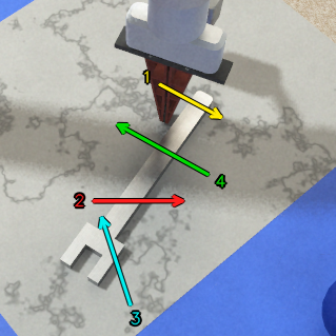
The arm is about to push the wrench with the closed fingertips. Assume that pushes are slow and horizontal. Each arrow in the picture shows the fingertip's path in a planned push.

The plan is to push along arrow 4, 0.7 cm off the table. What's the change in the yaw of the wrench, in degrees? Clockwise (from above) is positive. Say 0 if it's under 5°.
-34
